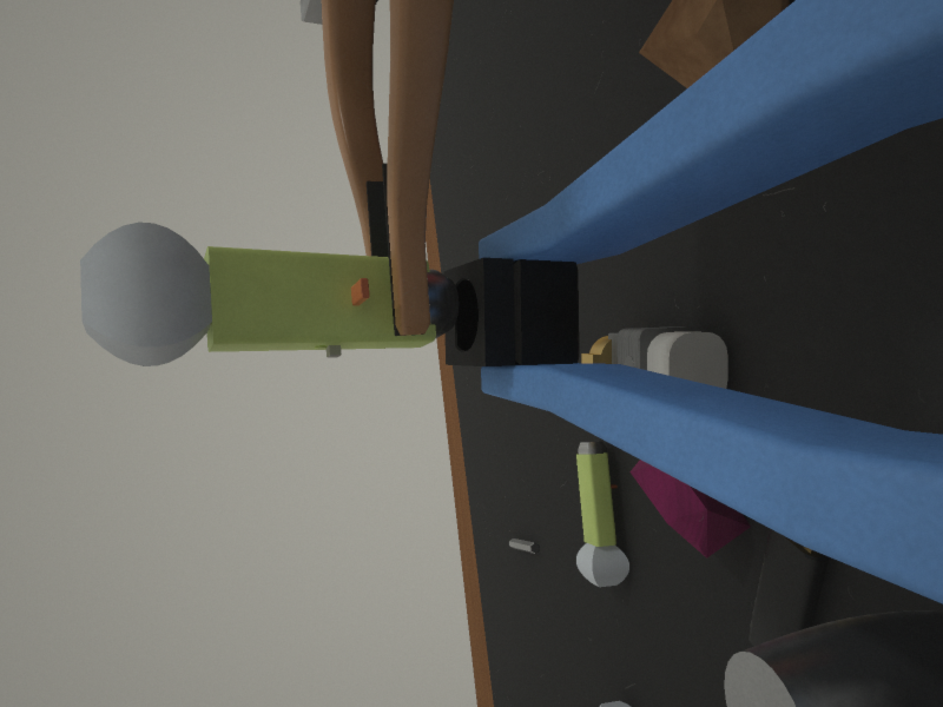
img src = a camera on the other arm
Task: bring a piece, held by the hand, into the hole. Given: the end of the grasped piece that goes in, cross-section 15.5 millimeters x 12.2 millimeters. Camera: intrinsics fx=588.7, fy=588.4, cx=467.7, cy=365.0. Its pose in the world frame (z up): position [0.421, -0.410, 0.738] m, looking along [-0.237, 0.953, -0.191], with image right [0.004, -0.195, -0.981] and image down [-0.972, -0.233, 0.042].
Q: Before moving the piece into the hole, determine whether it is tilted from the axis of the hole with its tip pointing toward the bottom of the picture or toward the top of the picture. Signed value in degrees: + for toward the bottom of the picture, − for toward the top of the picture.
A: 0
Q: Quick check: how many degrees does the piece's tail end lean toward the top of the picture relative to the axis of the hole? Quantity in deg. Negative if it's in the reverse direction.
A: 0
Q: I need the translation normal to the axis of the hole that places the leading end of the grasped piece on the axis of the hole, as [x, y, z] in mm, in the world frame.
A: [-1.7, -4.9, -0.9]
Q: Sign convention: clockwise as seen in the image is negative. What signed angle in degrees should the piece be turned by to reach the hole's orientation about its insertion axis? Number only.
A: -10
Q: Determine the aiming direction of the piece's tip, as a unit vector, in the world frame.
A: [-0.08, 0.31, -0.95]
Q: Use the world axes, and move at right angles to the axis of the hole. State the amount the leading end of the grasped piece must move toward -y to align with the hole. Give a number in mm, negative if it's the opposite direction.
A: +4.9
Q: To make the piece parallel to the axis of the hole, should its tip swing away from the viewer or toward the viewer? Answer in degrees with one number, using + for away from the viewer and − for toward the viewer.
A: -6
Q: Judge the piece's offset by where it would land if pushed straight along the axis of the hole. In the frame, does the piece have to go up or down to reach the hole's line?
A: It has to go down in the frame.
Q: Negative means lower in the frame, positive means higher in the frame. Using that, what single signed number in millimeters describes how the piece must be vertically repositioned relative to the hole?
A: -2.3 mm
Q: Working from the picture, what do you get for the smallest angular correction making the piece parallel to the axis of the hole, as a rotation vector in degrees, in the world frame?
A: [-6, -1, 0]
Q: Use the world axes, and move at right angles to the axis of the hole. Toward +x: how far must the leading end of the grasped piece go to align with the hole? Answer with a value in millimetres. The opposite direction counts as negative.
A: -1.7
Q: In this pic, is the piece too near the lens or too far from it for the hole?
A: Too far
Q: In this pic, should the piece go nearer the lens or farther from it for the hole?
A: Nearer
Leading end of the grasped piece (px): [446, 304]
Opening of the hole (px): [463, 315]
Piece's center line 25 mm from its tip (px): [338, 302]
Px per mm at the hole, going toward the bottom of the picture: 4.5
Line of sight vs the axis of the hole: 67°
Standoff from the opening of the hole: 2.2 mm
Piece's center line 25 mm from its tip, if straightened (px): [335, 303]
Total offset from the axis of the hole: 5.3 mm
